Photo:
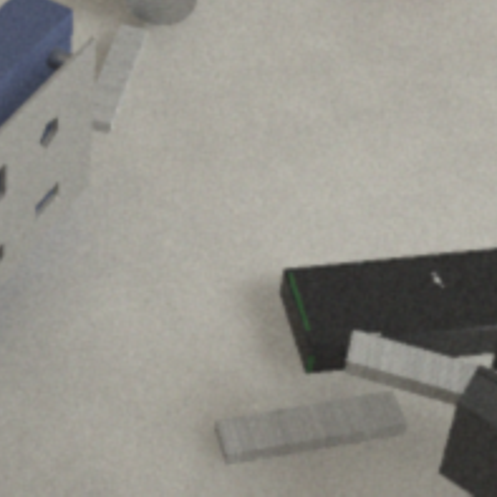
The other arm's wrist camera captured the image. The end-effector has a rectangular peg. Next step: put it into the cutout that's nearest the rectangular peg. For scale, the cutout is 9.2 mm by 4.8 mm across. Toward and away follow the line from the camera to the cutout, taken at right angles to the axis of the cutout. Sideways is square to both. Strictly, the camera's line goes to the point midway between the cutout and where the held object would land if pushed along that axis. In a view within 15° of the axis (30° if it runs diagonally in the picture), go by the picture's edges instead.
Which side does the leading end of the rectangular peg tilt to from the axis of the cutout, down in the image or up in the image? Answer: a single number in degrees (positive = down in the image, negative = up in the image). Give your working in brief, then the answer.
Leading end at [349, 351]
20 mm back along its center line: [448, 380]
If it were straight, that would be at [442, 400]
The difference has a component of 21.1 px up in the image
At about 5.27 px/mm, that's 21.1 / 5.27 = 4.0 mm
Its rear end leans asin(4.0 / 20) = 12° that way, so its leading end points down in the image
So: 12
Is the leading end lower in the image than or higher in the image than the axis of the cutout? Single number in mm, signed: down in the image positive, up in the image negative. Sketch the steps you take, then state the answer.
Leading end at [349, 351], cutout at [47, 201]
Gap along the axis ≈ 75.1 mm
Pushed straight in, it lands at [46, 192]
Its miss has a component of 7.6 px up in the image
Scale that way ≈ 4.56 px/mm
Offset = 7.6 / 4.56 = 1.7 mm
So: -1.7
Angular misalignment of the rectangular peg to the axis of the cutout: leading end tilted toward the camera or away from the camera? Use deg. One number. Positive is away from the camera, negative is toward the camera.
-8
